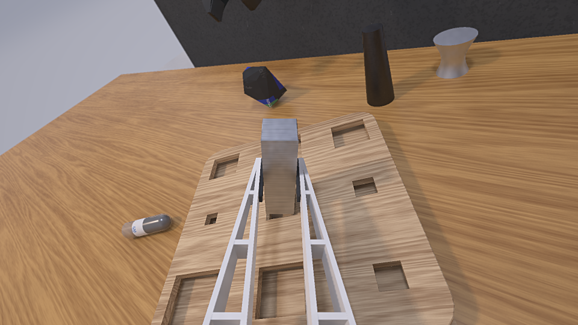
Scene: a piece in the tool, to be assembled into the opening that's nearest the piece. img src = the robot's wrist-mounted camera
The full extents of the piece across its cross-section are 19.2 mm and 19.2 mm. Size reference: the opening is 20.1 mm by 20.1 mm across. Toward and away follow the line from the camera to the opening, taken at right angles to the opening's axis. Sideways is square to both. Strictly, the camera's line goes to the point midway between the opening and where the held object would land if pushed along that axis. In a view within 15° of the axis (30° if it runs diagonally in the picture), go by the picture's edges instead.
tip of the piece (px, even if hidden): [279, 202]
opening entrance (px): [281, 204]
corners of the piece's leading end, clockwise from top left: [267, 192], [292, 192], [293, 213], [266, 213]
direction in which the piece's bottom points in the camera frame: [0.00, 0.71, 0.71]
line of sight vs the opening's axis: 42 deg
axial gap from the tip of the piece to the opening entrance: 3.9 mm
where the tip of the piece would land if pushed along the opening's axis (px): [281, 206]

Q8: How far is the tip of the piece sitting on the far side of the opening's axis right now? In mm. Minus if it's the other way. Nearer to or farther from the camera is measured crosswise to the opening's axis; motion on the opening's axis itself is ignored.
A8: -1.6

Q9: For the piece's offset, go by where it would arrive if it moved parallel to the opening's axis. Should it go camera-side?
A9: No.

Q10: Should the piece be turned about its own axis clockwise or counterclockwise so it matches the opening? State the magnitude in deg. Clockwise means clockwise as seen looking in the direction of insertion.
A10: clockwise, 1 deg

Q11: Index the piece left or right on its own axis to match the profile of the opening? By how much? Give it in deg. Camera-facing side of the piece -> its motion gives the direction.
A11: left, 1 deg

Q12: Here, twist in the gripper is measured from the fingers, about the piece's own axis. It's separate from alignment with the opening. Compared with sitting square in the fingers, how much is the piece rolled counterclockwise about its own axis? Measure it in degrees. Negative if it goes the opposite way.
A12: 0

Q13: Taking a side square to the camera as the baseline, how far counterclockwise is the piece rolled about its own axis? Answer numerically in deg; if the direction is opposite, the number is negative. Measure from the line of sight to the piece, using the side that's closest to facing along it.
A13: 0

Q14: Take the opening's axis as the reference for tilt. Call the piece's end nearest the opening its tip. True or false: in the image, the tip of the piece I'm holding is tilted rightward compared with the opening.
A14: False

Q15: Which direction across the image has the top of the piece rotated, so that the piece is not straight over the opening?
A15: Right

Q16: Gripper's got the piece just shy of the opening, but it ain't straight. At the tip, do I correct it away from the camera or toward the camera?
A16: Toward

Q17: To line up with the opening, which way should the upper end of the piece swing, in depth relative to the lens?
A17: Away from the lens
